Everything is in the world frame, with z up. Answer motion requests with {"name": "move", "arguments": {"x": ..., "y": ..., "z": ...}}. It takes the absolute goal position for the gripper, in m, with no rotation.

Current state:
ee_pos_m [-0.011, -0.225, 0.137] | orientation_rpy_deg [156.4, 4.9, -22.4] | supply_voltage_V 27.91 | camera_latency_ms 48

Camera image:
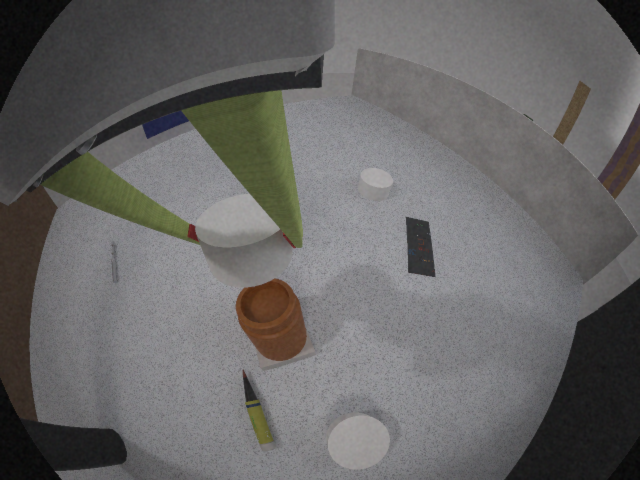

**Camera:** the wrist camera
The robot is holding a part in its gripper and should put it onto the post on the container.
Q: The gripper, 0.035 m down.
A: {"name": "move", "arguments": {"x": -0.011, "y": -0.225, "z": 0.102}}
